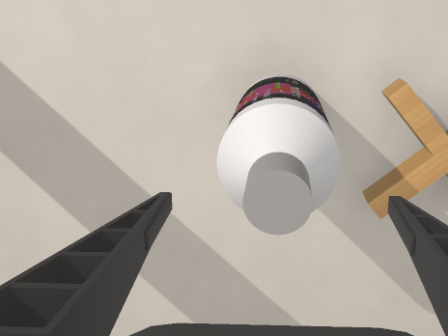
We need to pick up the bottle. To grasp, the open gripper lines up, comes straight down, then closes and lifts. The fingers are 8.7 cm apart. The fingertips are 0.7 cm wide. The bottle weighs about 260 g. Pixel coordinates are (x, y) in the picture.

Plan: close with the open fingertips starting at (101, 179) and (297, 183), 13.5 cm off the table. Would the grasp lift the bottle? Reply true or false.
false
